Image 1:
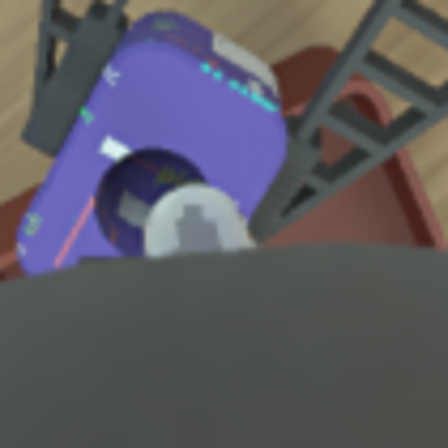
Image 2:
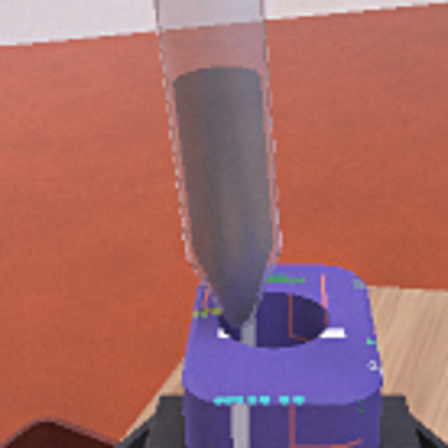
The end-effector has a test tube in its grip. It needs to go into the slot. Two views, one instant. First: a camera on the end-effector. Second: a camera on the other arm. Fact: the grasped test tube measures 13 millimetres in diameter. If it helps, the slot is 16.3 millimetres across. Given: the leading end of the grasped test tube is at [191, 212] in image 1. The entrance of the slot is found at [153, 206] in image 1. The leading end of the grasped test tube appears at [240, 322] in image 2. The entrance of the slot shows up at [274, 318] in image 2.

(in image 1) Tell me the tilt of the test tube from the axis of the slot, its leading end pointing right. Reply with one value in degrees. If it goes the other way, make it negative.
-4
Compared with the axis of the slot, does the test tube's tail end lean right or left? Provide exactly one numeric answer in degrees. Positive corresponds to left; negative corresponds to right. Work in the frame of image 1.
-4
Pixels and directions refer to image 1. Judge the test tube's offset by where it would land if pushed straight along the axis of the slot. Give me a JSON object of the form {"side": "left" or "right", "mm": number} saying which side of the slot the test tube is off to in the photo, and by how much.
{"side": "right", "mm": 5}
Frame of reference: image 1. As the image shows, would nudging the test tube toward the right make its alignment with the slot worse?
Yes
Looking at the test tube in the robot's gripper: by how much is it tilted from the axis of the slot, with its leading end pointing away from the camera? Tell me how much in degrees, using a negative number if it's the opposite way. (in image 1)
2
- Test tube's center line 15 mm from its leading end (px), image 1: [197, 242]
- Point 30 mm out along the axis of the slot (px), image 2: [273, 120]
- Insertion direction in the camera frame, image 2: [0.00, 0.91, 0.42]
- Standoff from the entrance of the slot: 1 mm
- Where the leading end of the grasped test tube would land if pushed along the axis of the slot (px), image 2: [240, 325]
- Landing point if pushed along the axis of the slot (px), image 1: [191, 211]
